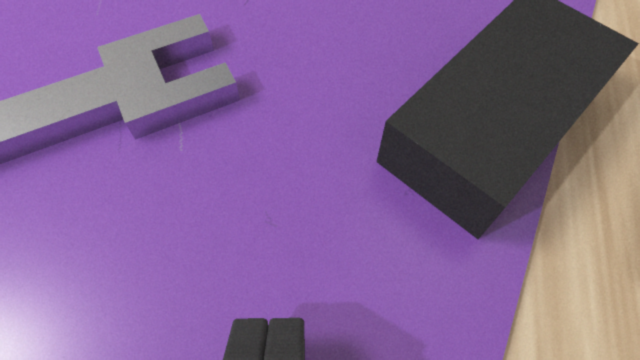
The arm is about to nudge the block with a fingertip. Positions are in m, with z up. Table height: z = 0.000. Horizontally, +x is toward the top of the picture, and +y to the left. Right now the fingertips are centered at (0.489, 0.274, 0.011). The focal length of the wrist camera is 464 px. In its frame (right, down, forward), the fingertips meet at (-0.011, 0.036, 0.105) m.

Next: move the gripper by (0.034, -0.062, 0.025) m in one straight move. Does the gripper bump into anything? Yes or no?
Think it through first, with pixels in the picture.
Path of the gripper's tip: (269, 339) to (558, 156)
Height above the table: 0.011 m to 0.036 m
Nothing is in the way.
Answer: No
